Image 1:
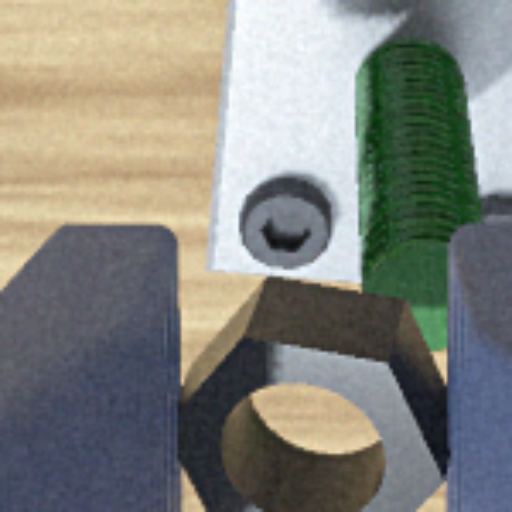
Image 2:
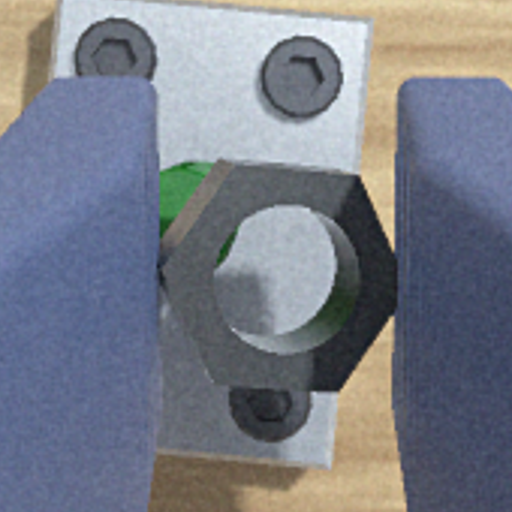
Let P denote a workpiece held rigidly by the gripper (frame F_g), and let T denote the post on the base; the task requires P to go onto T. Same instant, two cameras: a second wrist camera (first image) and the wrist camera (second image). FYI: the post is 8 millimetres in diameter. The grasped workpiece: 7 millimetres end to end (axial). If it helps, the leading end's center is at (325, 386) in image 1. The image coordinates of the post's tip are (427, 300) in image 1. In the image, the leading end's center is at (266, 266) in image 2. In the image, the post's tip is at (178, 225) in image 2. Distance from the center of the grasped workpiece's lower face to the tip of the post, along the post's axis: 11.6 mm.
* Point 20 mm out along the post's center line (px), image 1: (444, 509)
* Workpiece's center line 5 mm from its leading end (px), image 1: (308, 436)
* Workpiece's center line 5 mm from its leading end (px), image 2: (281, 275)
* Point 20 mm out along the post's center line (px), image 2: (160, 243)
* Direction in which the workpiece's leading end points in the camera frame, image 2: [-0.18, -0.01, 0.98]
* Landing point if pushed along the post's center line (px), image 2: (267, 253)
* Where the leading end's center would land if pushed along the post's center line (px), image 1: (324, 273)

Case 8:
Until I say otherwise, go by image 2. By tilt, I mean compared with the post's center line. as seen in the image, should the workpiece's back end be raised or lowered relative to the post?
it should be raised.

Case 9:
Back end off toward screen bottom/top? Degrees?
Toward screen bottom, 3°

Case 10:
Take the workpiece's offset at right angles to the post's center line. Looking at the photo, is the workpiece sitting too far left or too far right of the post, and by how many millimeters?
Too far right, 6 mm

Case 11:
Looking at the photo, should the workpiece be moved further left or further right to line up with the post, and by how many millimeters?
Further left, 6 mm

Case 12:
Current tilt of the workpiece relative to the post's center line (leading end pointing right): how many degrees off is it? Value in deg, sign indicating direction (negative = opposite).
-10

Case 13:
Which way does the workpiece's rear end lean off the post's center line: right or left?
Right

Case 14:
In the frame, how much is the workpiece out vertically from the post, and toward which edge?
2 mm, toward the bottom edge

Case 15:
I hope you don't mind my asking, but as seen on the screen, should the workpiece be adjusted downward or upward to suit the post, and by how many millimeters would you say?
Upward, 2 mm
